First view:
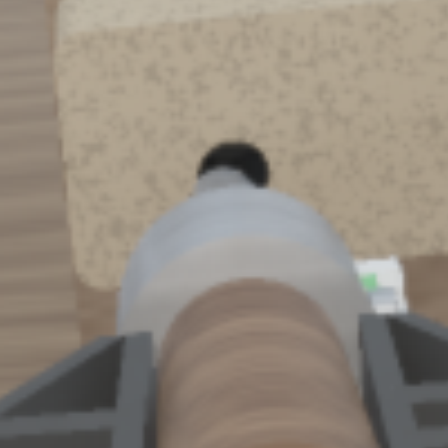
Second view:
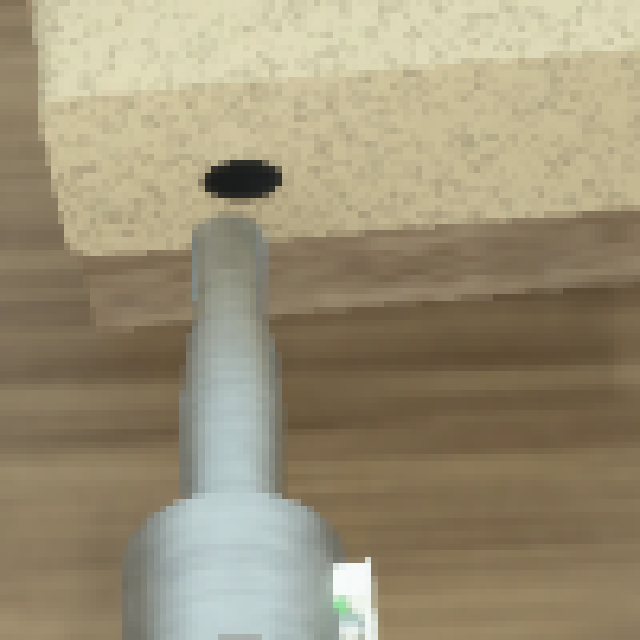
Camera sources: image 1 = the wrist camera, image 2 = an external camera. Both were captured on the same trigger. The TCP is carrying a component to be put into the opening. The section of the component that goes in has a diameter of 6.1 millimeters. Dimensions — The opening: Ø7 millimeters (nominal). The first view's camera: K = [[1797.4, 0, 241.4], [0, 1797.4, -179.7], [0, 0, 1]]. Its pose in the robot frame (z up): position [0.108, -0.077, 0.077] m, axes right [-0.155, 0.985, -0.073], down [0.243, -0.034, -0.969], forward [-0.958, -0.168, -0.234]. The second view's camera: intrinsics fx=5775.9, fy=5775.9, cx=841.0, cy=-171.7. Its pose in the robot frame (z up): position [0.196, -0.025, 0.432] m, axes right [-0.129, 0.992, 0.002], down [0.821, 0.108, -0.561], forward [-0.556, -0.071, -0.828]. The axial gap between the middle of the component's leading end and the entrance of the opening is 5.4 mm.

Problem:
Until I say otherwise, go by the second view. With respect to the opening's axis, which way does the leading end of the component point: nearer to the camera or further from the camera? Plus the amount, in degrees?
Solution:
further, 13°
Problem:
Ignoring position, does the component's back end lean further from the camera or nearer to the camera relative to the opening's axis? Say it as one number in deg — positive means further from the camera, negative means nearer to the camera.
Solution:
-13
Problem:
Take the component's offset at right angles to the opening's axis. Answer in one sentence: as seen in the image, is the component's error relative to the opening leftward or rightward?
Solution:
Its error is leftward.
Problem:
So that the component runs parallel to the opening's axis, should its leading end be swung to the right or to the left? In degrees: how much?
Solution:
left, 1°
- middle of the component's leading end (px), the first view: (222, 200)
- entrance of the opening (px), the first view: (233, 174)
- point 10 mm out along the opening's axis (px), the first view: (241, 220)
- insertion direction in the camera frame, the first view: [-0.08, -0.23, 0.97]
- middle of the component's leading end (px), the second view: (228, 236)
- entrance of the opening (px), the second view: (242, 180)
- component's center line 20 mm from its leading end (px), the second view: (231, 412)
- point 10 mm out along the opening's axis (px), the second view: (247, 281)
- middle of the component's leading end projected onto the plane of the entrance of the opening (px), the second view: (226, 182)
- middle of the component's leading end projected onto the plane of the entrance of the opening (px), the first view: (219, 175)
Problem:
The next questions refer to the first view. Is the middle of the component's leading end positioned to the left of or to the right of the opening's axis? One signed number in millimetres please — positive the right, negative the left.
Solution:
-1
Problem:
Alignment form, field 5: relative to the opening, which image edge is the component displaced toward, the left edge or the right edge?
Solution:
Left edge
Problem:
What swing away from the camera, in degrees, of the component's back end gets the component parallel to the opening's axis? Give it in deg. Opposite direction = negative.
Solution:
13
